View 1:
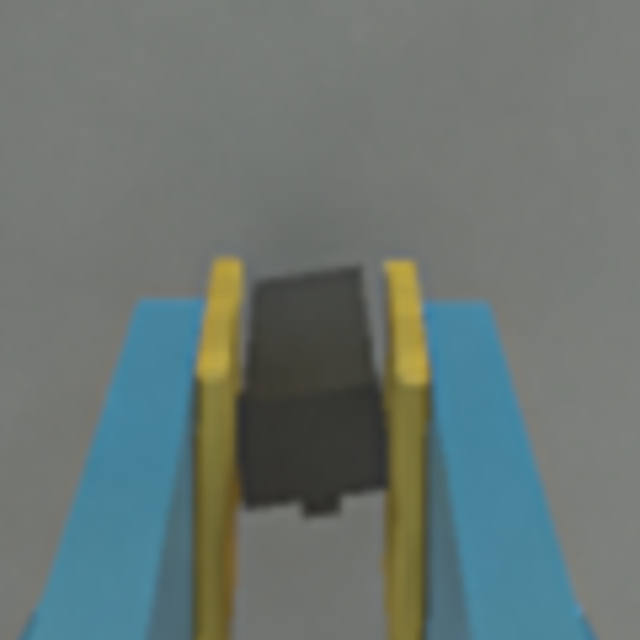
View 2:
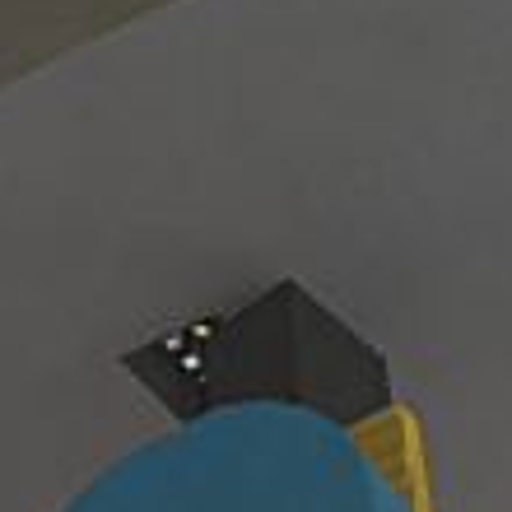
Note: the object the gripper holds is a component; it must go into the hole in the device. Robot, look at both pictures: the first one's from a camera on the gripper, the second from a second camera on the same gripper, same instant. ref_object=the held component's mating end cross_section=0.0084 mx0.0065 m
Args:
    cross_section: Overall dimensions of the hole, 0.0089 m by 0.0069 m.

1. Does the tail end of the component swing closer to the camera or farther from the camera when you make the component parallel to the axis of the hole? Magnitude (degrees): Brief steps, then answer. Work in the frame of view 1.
If it were straight, the component would be seen about 24° from end-on
It's seen about 19° from end-on
Its tail end leans 24 - 19 = 5° closer to the camera, so its tip points farther from the camera
=> 5° farther
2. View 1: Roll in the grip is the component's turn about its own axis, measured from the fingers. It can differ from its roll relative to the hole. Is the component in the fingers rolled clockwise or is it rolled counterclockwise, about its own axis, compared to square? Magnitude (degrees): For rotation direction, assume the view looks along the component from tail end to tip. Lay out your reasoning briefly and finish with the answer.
Across its tip, its midline runs from (259, 320) to (367, 304)
Square in the fingers, that would run from (258, 312) to (368, 313)
So it's rolled about 9° counterclockwise
=> 9° counterclockwise
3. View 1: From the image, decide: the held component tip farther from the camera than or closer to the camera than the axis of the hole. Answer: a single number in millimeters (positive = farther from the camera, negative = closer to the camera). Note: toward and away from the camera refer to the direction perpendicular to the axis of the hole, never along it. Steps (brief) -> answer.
View 1: tip at (313, 312), hole at (316, 384)
View 2: tip at (294, 345), hole at (208, 378)
Let g be the gap along the axis, d the offset away from view 1's camera, and s the offset to the right in view 1
s ≈ 0.9 mm
In view 1 it looks -5.1 mm out along the axis: 0.44 g + 0.9 d - 0.01 s = -5.1
In view 2 it looks -1.8 mm out along the axis: 0.76 g + 0.45 d + 0.47 s = -1.8
Solving: g = 0.6 mm, d = -5.9 mm
=> -5.9
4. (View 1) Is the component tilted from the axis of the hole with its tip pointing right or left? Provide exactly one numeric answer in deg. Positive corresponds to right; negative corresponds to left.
4
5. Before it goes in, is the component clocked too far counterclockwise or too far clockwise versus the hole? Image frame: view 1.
counterclockwise
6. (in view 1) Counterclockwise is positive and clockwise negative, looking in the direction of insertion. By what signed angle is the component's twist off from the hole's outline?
+9°
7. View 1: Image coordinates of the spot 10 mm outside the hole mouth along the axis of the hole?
(328, 446)
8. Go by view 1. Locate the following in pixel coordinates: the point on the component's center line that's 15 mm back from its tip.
(312, 386)
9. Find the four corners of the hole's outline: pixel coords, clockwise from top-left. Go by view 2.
(117, 357), (217, 312), (298, 397), (200, 440)
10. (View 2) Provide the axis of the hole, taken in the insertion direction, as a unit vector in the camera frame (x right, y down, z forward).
[0.01, -0.61, 0.79]
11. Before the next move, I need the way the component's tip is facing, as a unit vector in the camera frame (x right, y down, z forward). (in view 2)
[0.00, -0.51, 0.86]
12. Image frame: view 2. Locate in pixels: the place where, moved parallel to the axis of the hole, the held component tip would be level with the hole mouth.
(293, 335)
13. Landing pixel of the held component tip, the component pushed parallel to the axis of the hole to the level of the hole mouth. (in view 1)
(312, 308)
